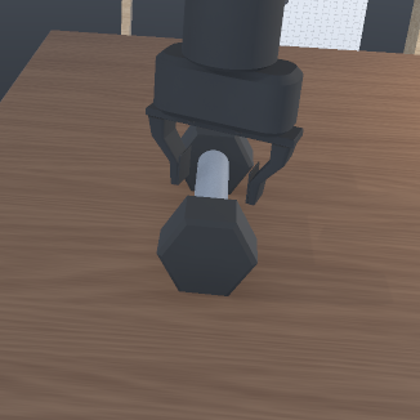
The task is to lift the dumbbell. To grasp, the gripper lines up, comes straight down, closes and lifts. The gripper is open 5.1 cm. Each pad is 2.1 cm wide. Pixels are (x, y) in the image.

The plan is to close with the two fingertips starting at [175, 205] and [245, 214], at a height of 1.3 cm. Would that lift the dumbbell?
Yes.
